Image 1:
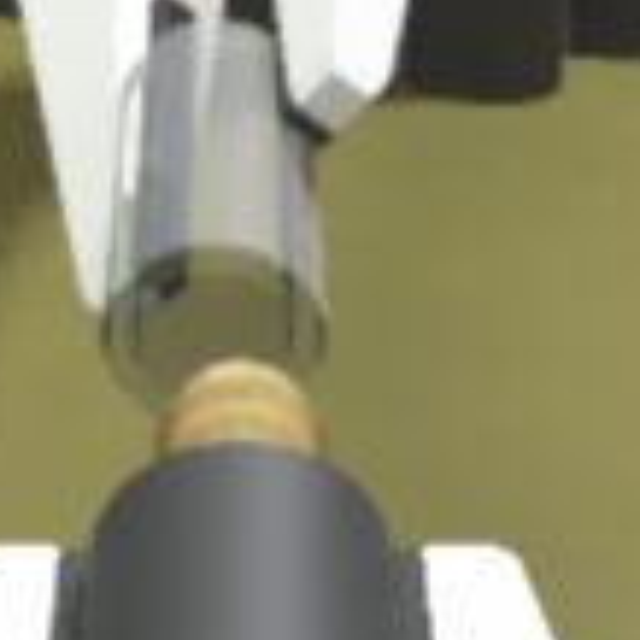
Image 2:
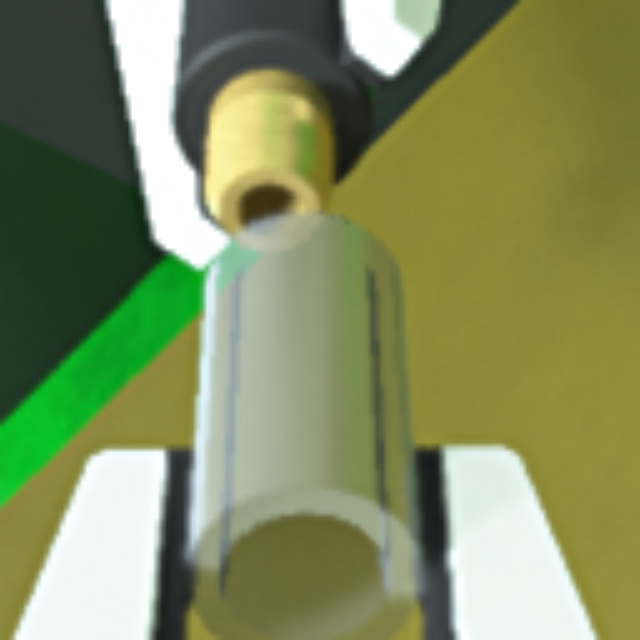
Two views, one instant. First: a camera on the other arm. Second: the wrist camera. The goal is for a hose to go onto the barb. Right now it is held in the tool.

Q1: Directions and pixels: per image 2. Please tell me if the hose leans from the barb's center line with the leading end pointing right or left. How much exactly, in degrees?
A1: 0°

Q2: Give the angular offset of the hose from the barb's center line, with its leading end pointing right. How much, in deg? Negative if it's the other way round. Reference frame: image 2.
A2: 0

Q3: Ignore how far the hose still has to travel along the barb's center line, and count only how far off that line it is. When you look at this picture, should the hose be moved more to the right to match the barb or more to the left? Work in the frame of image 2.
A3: left

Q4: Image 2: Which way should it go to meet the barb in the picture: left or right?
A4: Left
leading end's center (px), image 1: [213, 340]
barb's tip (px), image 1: [240, 415]
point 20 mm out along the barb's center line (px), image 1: [240, 235]
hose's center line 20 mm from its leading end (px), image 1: [215, 177]
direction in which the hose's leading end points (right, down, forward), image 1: [0.00, 0.47, -0.88]
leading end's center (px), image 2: [304, 292]
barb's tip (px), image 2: [268, 210]
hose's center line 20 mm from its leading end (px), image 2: [304, 471]
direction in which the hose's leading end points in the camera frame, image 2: [-0.02, -0.48, 0.88]
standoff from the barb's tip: 10.9 mm
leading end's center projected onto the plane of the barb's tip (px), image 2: [304, 210]
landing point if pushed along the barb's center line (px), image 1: [211, 444]
